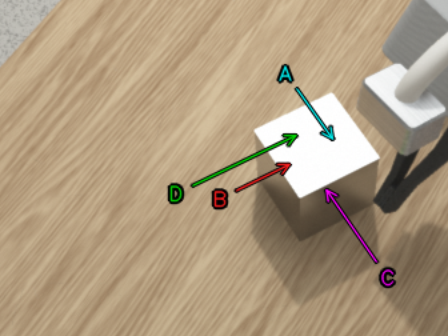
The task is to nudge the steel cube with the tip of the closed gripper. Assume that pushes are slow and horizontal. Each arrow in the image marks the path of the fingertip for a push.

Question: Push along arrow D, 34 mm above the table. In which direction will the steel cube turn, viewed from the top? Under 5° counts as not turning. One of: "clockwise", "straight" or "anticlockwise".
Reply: clockwise
